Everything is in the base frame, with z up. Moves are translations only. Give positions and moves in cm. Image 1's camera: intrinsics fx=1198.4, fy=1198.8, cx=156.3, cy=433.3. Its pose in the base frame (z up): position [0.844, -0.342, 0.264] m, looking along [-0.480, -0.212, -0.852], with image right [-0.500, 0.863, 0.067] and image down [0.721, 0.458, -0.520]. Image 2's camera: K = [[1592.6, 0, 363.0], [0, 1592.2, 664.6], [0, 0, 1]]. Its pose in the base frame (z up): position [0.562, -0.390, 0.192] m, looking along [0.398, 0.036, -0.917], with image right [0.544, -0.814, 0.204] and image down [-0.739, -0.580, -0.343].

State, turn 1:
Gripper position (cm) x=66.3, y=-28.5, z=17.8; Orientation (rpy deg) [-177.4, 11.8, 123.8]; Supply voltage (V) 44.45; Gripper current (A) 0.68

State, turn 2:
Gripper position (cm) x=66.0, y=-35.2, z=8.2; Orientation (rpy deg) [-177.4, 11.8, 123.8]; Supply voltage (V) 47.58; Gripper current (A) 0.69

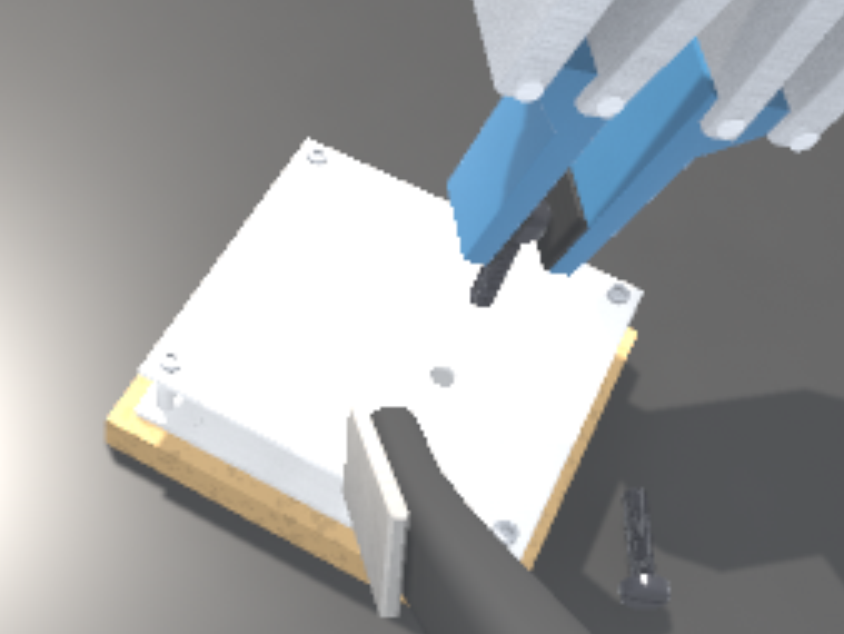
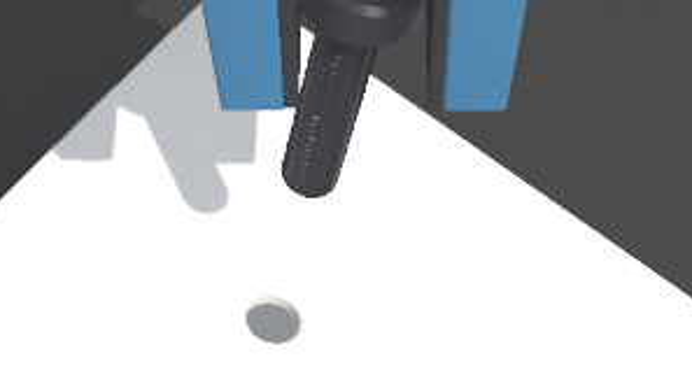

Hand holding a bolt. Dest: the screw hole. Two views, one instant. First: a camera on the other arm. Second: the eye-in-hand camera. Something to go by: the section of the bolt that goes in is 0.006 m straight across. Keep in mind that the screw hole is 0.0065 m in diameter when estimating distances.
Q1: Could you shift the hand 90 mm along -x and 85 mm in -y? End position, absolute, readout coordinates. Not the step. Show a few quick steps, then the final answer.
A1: Now at x=66.0, y=-35.2, z=8.2
Move by x=-9.0, y=-8.5, z=0.0
x: 66.0 - 9.0 = 57.0
y: -35.2 - 8.5 = -43.7
z: 8.2 + 0.0 = 8.2
=> x=57.0, y=-43.7, z=8.2

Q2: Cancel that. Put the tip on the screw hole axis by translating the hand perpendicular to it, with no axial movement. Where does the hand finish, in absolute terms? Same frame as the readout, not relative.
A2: x=66.1, y=-35.2, z=8.2

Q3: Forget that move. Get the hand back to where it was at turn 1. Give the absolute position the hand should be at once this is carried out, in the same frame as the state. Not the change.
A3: x=66.3, y=-28.5, z=17.8
